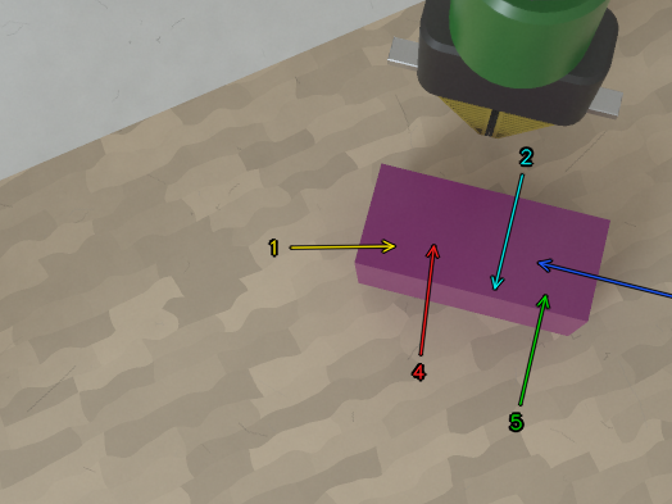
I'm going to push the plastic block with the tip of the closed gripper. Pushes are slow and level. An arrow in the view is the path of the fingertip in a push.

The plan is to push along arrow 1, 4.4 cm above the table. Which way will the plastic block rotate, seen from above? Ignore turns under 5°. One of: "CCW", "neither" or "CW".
neither
